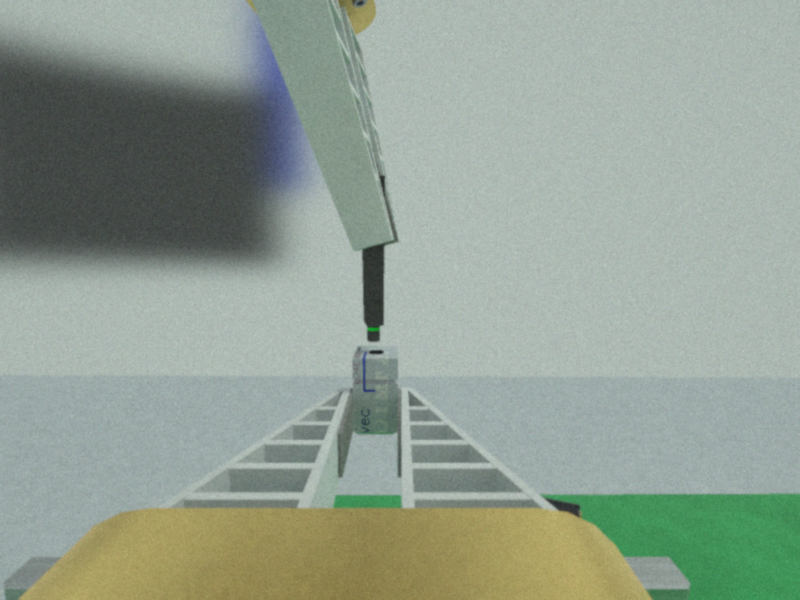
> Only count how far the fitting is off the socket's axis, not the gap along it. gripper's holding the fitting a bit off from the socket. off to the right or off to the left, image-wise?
to the left
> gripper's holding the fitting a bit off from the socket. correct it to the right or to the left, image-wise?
to the right
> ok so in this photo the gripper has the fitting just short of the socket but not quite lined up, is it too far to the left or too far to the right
too far to the left
